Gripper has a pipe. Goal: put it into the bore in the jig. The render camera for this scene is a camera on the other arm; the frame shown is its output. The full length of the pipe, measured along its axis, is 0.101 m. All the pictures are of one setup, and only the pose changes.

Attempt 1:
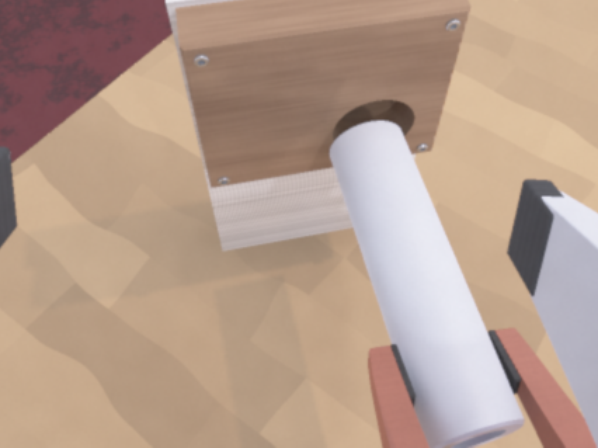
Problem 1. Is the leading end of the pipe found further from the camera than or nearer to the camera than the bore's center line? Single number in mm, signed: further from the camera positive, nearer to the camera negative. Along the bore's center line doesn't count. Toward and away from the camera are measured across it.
2.5
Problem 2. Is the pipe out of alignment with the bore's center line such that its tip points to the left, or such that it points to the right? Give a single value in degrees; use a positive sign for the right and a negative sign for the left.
-2
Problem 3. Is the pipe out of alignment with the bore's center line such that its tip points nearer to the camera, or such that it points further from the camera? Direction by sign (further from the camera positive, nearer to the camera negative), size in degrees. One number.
-2
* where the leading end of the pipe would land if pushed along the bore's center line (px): (362, 135)
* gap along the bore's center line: 4.6 mm

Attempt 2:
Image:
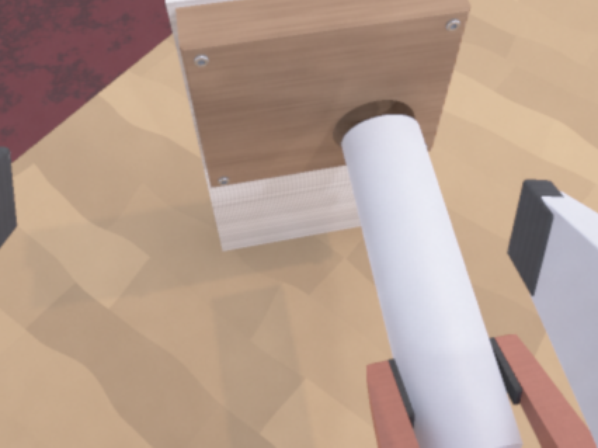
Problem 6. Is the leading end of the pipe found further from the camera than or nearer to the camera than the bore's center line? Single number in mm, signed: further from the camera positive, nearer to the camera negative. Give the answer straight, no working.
-6.1
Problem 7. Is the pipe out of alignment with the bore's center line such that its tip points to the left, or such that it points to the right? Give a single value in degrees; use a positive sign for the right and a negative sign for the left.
3
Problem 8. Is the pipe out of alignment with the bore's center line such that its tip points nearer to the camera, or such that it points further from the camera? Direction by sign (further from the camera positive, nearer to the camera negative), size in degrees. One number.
-4
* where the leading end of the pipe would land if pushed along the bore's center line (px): (373, 117)
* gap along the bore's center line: 9.2 mm

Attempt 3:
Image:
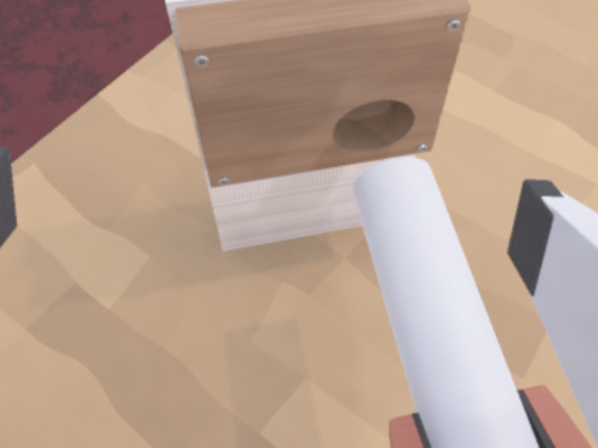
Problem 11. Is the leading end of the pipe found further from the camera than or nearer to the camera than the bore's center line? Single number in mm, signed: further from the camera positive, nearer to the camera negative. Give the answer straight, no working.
0.0
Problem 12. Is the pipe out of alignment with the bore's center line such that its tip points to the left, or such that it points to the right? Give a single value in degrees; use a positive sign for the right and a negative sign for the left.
0
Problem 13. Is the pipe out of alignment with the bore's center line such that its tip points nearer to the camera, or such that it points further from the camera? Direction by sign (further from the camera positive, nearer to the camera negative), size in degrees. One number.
0
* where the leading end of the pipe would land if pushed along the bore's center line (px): (373, 127)
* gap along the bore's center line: 23.8 mm

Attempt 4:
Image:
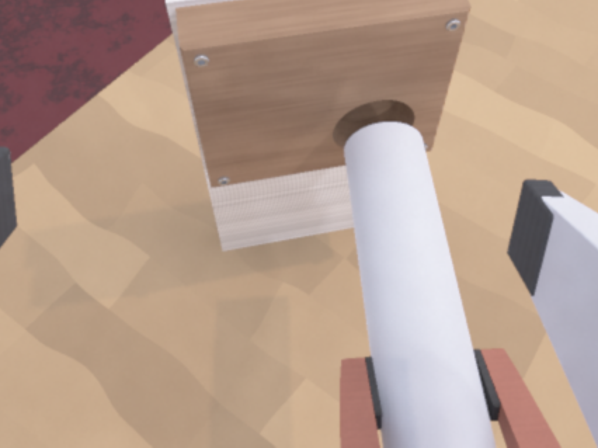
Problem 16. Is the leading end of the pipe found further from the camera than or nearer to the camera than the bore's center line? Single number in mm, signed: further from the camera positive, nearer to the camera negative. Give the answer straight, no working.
-3.1
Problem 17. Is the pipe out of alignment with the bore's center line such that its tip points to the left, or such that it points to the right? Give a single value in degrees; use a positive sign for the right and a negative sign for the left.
7
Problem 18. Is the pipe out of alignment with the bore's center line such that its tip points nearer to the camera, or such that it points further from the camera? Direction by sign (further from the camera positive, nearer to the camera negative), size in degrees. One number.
5
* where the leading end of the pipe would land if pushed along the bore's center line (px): (374, 122)
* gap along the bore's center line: 11.8 mm

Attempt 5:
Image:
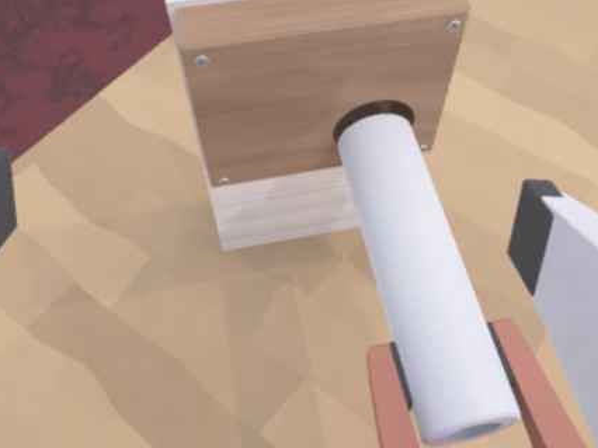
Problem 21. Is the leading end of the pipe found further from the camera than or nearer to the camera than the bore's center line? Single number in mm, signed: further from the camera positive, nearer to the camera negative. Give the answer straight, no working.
3.1
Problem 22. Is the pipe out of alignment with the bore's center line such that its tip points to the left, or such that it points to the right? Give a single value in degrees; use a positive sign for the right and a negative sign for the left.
0
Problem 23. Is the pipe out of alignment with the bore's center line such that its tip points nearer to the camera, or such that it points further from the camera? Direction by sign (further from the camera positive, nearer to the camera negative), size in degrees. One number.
0
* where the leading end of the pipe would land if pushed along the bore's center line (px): (372, 132)
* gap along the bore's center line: 2.5 mm

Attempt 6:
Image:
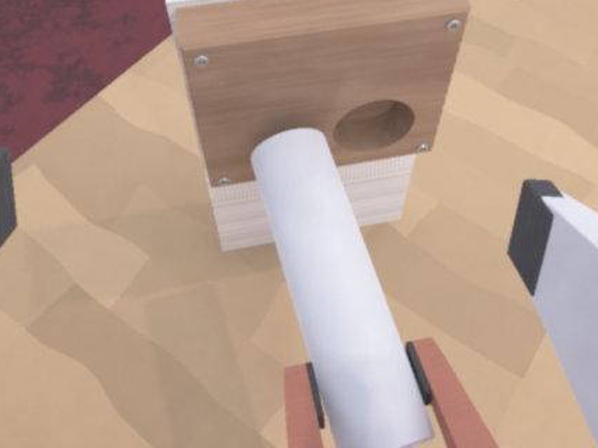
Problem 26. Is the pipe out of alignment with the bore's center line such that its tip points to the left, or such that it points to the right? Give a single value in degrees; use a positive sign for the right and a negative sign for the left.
-5
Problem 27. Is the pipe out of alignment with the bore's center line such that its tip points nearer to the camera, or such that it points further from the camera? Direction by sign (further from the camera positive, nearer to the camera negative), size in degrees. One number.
-8
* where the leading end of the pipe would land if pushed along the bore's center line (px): (286, 142)
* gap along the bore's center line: 3.3 mm

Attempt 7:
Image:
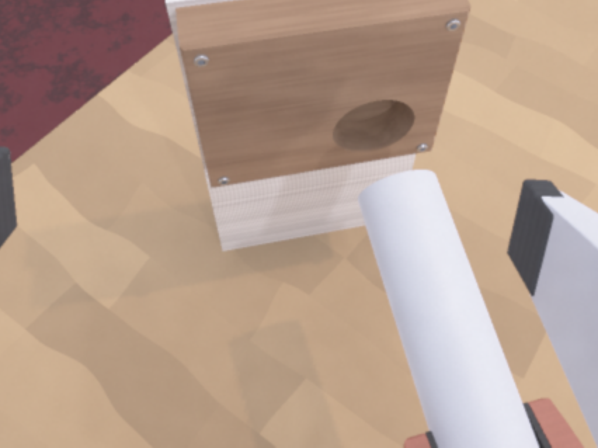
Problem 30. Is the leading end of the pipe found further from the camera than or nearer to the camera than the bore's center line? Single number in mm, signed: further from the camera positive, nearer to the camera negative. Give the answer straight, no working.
0.4
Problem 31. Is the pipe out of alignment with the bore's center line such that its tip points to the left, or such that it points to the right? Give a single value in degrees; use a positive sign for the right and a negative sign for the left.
0
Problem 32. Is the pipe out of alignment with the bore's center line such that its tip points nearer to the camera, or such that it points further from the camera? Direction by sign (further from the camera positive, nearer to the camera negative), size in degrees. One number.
-10
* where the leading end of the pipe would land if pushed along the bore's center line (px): (376, 127)
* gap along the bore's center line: 26.9 mm

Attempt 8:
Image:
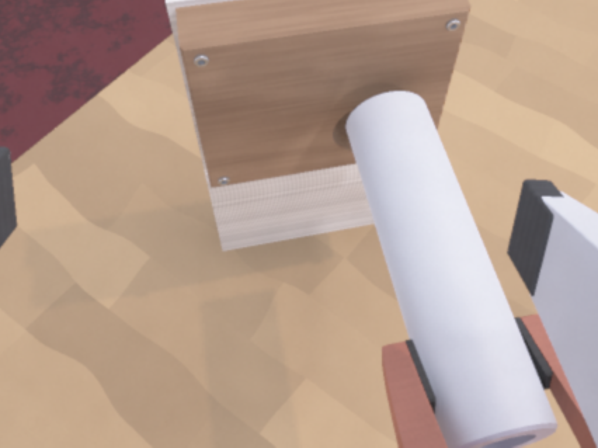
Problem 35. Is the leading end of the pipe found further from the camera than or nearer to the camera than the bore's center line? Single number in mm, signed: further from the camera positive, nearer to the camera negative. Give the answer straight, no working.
-16.8
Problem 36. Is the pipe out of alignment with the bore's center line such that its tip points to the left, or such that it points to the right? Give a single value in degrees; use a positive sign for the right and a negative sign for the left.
0
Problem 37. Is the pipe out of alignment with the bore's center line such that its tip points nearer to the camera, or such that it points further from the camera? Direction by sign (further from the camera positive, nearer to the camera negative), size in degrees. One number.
0
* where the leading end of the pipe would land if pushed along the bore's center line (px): (378, 96)
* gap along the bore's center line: 9.9 mm
